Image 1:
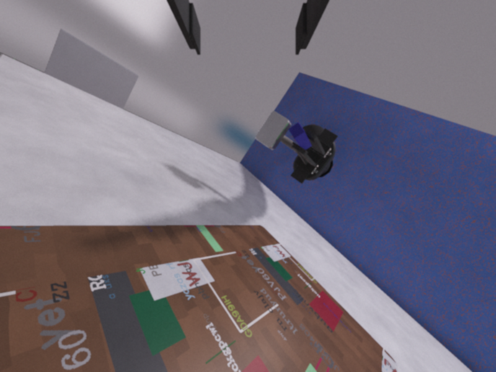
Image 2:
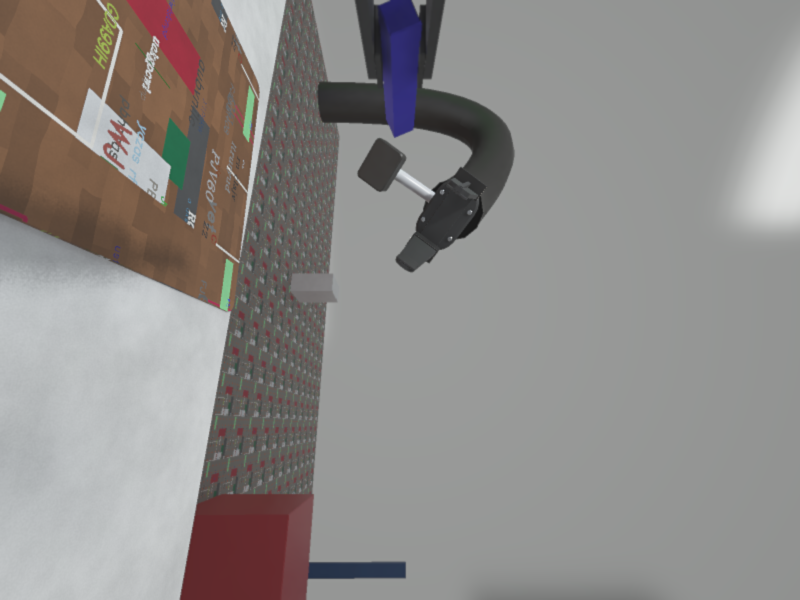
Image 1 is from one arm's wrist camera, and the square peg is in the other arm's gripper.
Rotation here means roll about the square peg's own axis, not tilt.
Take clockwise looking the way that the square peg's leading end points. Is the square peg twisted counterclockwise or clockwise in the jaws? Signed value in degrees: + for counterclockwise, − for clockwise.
+23
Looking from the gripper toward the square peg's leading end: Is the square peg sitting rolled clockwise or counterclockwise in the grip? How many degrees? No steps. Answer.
counterclockwise, 23°
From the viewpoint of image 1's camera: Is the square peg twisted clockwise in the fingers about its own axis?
yes
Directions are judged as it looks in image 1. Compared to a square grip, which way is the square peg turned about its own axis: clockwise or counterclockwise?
clockwise
